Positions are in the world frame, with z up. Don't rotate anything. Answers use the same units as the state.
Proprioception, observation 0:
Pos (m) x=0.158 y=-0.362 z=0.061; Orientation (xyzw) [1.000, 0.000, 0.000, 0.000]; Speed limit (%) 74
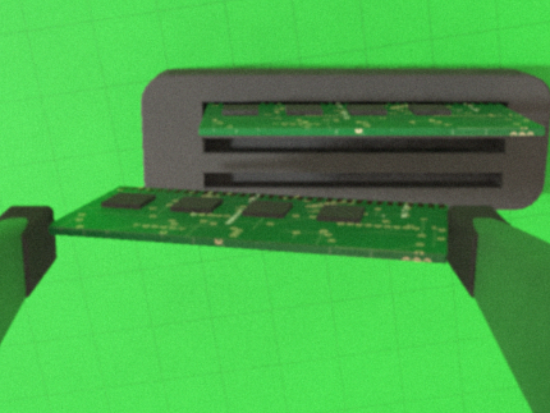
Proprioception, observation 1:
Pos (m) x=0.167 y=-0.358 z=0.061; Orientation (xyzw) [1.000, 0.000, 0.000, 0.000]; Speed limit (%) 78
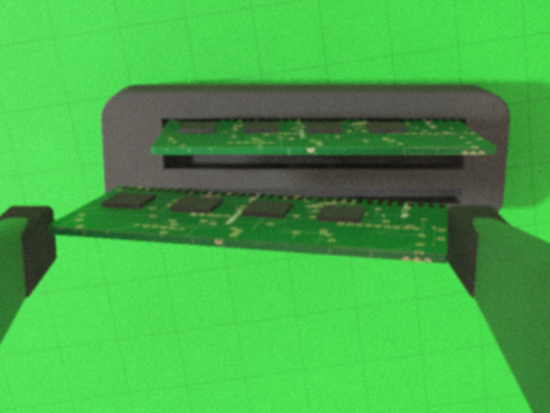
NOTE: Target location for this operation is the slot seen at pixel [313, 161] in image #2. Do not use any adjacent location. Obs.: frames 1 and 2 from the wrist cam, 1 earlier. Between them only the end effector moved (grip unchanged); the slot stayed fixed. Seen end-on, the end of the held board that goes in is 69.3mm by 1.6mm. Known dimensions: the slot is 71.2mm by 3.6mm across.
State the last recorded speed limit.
78%
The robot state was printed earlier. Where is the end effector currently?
x=0.167 y=-0.358 z=0.061
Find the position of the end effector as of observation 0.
x=0.158 y=-0.362 z=0.061
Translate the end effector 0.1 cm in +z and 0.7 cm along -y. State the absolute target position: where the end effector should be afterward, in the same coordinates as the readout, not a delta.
x=0.167 y=-0.365 z=0.062
